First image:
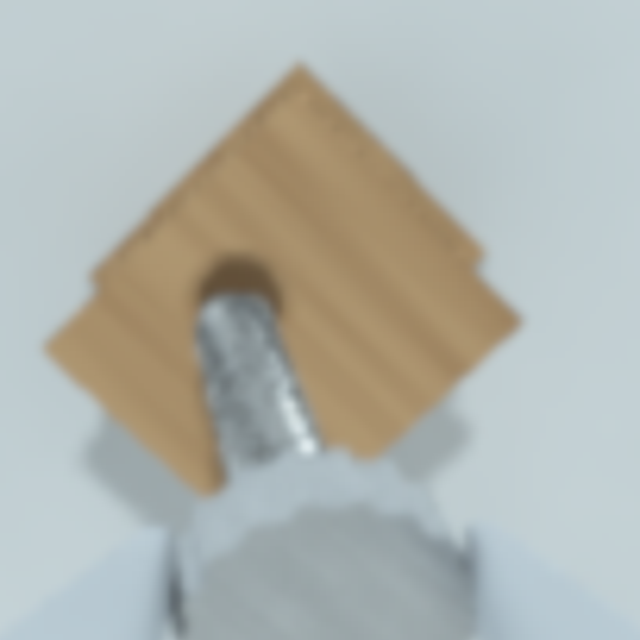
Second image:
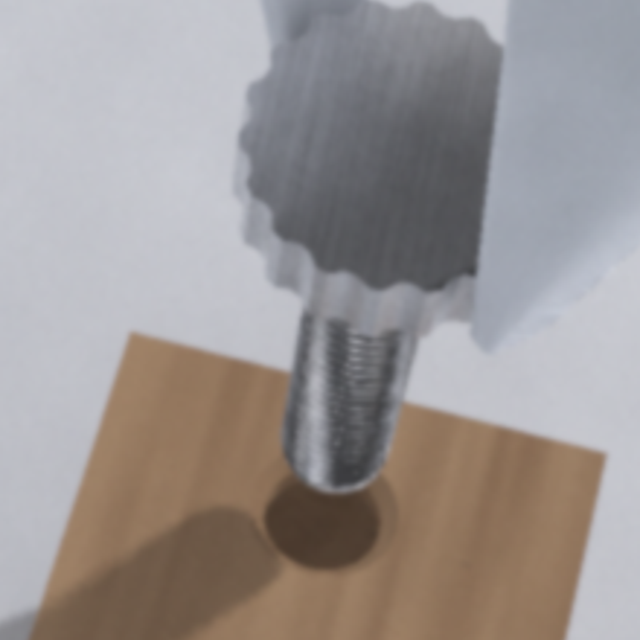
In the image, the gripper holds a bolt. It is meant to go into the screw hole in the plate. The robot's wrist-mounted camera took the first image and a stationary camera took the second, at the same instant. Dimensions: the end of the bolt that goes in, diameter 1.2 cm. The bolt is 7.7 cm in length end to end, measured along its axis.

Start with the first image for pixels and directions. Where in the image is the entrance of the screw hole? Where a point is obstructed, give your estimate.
(238, 304)
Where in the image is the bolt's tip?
(234, 331)
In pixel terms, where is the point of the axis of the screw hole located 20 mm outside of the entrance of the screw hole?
(231, 342)
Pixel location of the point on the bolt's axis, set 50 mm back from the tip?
(288, 500)
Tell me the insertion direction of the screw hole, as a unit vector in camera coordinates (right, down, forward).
[0.00, -0.35, 0.94]
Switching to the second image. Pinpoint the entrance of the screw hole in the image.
(323, 510)
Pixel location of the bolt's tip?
(334, 443)
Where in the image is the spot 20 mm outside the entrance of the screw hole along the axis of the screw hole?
(336, 415)
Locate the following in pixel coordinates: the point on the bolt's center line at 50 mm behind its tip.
(374, 261)
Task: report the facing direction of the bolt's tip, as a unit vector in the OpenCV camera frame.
[0.04, 0.48, 0.88]
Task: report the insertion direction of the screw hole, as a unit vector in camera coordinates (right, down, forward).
[0.03, 0.64, 0.77]
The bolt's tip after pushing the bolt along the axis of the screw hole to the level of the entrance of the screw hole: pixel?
(324, 511)
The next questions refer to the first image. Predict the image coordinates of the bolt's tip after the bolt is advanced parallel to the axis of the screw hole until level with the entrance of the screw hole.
(240, 304)
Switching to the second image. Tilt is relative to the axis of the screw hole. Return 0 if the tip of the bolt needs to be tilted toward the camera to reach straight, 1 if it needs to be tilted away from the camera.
0
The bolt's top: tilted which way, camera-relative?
Toward the camera.
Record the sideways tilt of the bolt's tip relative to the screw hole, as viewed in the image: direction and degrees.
Left, 2°
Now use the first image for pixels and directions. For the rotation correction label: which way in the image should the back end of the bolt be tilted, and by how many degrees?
Left, 11°
